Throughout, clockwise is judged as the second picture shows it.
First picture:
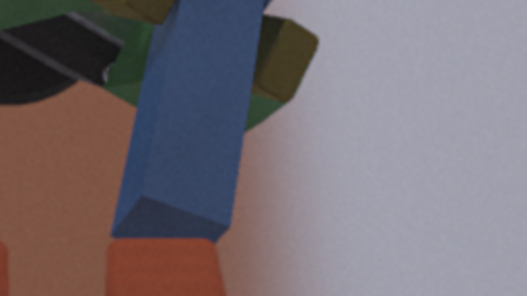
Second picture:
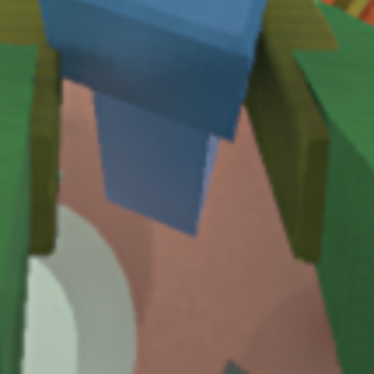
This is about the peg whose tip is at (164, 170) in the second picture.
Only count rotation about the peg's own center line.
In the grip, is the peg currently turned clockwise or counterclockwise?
clockwise
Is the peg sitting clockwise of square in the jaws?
yes
